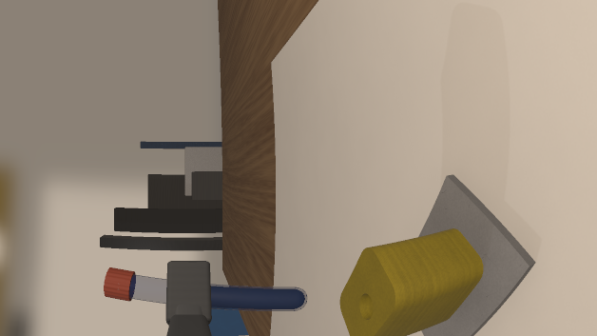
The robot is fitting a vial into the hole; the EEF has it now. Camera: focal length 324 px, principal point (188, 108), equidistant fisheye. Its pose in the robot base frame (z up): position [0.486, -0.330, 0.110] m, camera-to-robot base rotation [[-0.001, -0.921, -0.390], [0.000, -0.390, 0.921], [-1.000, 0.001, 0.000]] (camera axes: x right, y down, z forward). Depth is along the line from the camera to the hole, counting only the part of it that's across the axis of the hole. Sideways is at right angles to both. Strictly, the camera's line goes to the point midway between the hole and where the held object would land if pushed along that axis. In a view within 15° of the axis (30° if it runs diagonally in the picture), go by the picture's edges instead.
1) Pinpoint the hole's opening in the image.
(366, 306)
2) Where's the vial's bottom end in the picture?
(306, 298)
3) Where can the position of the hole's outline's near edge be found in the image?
(373, 305)
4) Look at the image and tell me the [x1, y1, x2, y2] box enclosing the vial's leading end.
[304, 293, 308, 304]
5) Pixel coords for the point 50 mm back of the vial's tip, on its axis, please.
(153, 289)
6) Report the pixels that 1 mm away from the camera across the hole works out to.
1.4
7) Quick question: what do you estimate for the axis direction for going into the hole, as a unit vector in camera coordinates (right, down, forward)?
[1.00, 0.00, 0.00]
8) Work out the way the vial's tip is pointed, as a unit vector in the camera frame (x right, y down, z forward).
[0.99, 0.08, -0.08]
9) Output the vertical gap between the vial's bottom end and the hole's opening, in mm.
23.3 mm
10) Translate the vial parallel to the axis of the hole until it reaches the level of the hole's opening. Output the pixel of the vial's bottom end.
(367, 287)
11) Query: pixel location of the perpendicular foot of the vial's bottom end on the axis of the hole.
(305, 318)
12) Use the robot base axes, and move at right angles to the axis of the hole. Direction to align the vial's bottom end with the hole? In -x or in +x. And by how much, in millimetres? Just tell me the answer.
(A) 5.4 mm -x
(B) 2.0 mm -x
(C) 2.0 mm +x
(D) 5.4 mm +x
A
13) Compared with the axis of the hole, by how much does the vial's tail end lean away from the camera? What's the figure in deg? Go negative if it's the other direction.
1
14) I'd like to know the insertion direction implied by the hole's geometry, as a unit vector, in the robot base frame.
[0.00, 0.00, -1.00]
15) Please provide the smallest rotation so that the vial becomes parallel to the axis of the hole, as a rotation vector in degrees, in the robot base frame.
[6, -3, 0]
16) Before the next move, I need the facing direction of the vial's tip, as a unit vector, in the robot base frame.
[-0.05, -0.10, -0.99]
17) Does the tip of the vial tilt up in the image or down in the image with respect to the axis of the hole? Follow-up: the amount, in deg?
Down, 6°
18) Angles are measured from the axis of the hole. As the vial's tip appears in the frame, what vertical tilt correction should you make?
Tip tilted up
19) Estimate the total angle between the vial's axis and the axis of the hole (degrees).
7°
